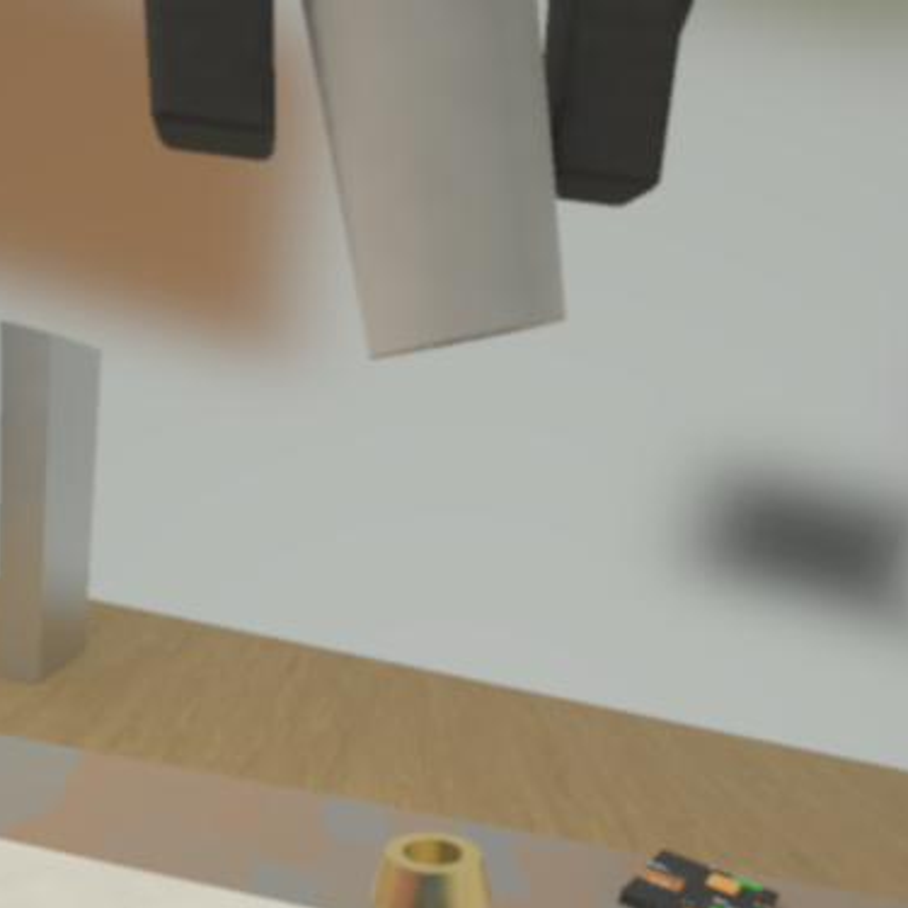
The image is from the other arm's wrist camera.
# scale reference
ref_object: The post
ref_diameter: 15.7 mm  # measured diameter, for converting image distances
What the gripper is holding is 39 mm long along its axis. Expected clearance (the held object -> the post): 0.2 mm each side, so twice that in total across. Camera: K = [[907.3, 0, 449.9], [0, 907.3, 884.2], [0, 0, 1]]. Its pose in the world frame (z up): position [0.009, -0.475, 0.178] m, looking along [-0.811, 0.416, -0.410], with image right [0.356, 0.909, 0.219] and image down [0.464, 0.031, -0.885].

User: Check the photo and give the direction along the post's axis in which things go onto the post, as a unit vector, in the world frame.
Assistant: [0.03, 0.15, -0.99]

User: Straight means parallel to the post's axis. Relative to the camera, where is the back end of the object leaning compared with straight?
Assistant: Toward the camera

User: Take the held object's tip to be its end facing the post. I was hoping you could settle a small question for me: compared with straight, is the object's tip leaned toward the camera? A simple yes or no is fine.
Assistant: No

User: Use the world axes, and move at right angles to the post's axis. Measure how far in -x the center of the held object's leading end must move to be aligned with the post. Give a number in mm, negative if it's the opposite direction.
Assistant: -0.1

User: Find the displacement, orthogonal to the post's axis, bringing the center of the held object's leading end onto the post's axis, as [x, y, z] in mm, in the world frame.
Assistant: [0.1, -0.1, 0.0]

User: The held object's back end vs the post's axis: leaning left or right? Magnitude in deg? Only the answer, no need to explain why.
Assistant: Left, 14°

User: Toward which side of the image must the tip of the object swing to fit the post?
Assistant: Left

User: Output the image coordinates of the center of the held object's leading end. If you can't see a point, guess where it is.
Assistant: [466, 341]

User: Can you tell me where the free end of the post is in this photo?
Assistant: [433, 852]

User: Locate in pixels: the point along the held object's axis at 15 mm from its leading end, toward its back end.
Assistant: [440, 151]

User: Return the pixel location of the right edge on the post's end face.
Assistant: [481, 855]

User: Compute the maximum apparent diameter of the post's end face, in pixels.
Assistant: 96 px

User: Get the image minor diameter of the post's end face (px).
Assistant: 40 px

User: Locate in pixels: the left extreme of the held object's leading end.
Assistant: [369, 360]

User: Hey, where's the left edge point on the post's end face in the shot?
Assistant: [385, 848]

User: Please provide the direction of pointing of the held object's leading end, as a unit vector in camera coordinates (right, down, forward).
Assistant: [0.17, 0.85, 0.49]

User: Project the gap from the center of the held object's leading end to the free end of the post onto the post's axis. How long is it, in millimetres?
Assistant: 55.7 mm

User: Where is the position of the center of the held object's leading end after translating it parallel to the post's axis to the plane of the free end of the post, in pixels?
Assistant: [434, 851]

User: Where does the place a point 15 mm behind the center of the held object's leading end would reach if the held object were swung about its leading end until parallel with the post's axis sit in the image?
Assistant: [478, 151]
